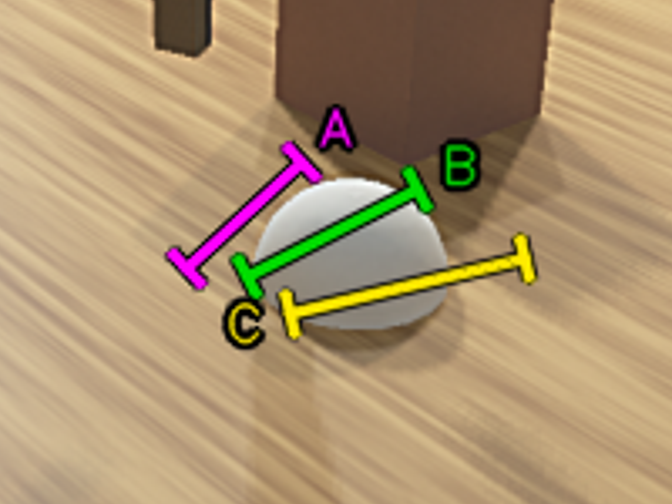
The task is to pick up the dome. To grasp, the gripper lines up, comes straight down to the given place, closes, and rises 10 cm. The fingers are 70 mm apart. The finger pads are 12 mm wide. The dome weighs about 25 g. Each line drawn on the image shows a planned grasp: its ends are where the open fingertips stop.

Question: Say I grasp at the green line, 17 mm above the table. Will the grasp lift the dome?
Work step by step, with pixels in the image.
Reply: Open fingertips: (247, 276) and (417, 189)
Way in: clear.
The fingers overlap it by 10 mm from their tips.
They meet a corner or a slope.
That's too steep for friction to hold.
Answer: No.
